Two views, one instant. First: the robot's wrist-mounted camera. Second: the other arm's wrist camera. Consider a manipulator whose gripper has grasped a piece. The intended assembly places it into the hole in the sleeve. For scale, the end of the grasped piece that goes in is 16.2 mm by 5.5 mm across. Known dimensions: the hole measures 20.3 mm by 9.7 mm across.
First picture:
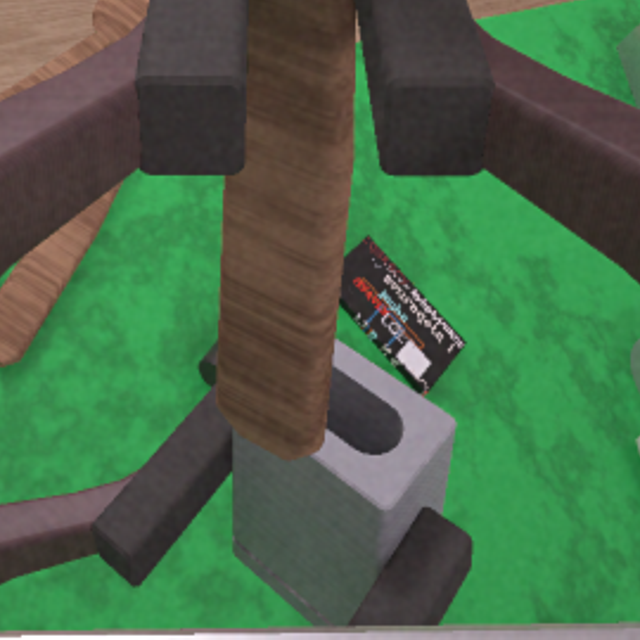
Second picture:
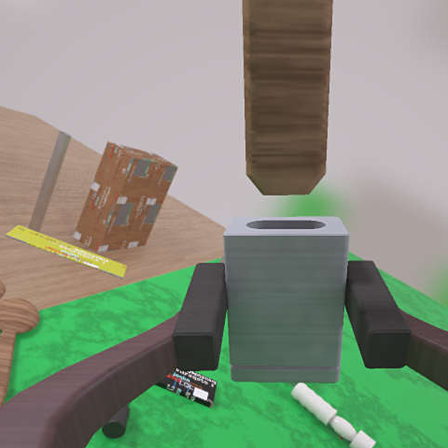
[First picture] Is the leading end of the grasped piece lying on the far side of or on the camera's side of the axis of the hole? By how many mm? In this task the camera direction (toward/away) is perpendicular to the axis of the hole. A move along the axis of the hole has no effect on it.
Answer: Camera's side, 14.1 mm
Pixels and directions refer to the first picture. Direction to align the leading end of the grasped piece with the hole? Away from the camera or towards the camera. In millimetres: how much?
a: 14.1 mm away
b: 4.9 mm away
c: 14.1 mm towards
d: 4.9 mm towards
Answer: a
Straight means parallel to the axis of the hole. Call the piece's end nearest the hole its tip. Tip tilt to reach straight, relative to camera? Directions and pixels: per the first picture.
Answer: 2.1° away from the camera.
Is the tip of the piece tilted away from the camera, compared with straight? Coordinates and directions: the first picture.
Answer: No
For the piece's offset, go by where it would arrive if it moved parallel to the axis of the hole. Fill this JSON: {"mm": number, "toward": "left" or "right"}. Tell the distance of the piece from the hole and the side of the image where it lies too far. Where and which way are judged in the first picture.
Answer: {"mm": 10.6, "toward": "left"}
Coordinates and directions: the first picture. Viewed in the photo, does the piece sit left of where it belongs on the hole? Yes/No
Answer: Yes
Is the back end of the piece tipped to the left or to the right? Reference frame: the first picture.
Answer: right
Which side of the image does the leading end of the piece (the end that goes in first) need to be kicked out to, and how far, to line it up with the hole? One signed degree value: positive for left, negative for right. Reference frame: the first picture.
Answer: -1.7°
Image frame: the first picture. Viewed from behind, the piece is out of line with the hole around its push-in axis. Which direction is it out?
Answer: Counterclockwise
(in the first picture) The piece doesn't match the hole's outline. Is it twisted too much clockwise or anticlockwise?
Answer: anticlockwise
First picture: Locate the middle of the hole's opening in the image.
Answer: [343, 405]
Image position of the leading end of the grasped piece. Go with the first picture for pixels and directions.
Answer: [267, 438]
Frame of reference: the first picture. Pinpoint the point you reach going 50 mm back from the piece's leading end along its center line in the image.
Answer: [288, 140]
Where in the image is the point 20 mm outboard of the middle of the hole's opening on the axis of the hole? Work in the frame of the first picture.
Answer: [350, 312]
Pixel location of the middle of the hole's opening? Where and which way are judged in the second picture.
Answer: [285, 224]
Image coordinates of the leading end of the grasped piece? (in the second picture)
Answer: [285, 194]
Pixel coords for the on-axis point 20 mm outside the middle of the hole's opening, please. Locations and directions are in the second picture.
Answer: [286, 141]
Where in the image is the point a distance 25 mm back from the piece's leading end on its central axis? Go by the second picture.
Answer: [287, 55]
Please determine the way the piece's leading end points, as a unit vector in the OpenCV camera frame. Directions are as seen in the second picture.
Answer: [0.01, 0.94, 0.33]
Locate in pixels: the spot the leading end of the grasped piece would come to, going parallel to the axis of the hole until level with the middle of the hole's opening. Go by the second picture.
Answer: [285, 243]
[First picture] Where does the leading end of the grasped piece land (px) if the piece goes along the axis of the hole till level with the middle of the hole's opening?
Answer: [266, 487]
